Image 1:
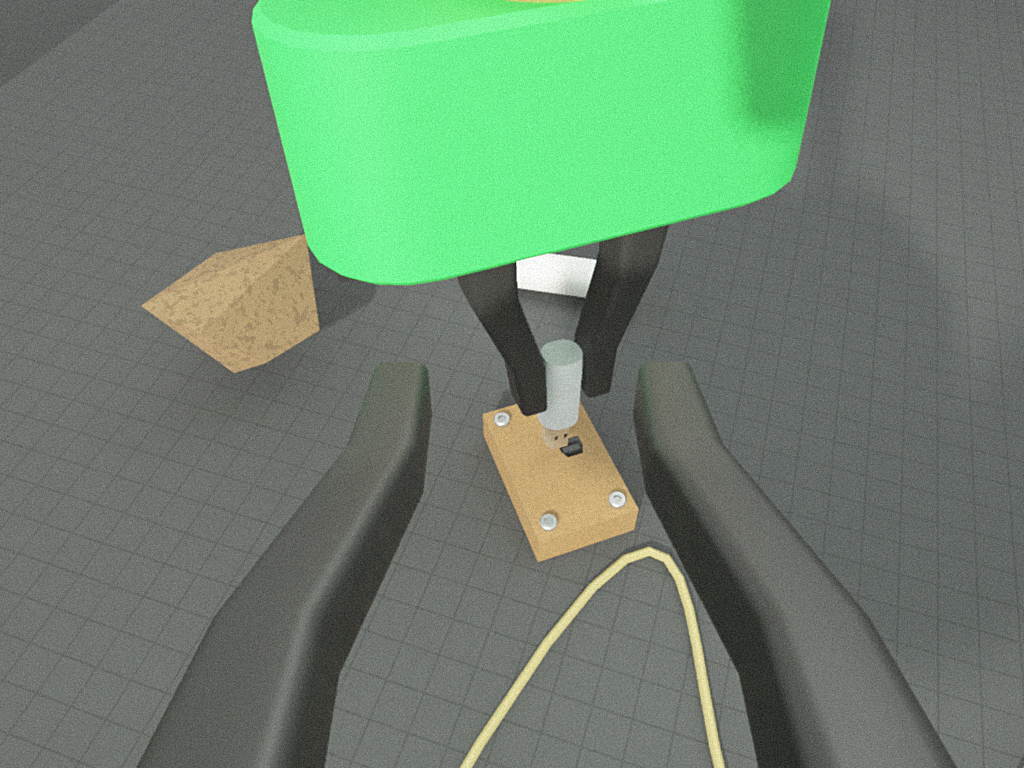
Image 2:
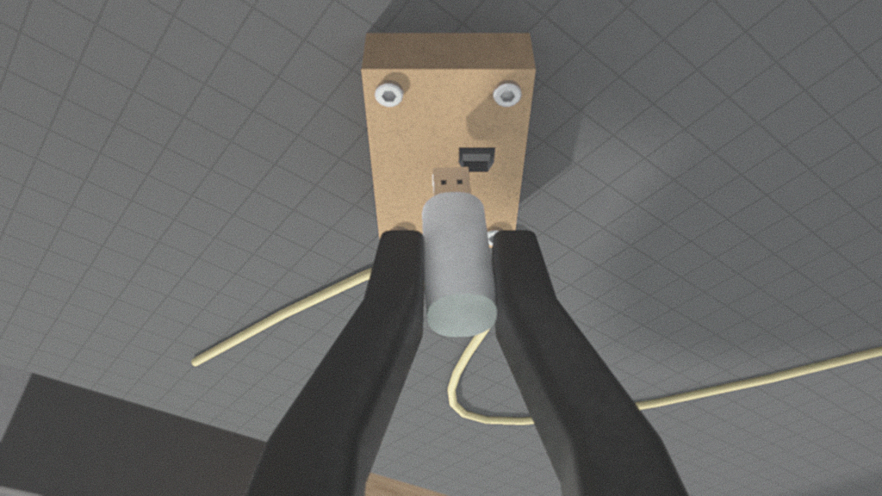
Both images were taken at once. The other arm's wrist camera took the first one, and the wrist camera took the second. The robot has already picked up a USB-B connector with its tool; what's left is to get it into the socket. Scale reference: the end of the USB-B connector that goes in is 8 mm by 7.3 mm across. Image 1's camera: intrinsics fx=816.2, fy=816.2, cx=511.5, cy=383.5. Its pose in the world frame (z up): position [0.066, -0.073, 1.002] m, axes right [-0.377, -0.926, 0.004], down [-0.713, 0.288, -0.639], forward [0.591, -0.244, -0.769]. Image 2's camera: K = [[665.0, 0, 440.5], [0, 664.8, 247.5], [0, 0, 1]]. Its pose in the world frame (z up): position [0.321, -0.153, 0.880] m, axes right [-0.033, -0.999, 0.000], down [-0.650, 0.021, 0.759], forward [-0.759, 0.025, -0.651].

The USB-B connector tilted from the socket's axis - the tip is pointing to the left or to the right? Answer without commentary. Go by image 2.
Left

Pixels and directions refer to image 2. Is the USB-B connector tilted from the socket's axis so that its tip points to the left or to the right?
Left

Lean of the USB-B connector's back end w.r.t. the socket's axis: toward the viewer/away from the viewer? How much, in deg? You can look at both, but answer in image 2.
Toward, 6°
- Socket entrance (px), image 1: [571, 446]
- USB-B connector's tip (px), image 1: [555, 440]
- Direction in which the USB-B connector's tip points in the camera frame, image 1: [-0.01, 0.72, 0.69]
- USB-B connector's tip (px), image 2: [450, 179]
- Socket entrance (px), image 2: [476, 159]
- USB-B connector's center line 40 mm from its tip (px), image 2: [461, 311]
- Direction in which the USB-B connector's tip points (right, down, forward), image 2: [-0.04, -0.69, 0.73]
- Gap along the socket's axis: 6.8 mm
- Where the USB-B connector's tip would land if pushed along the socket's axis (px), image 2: [449, 159]
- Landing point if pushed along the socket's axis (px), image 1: [555, 451]
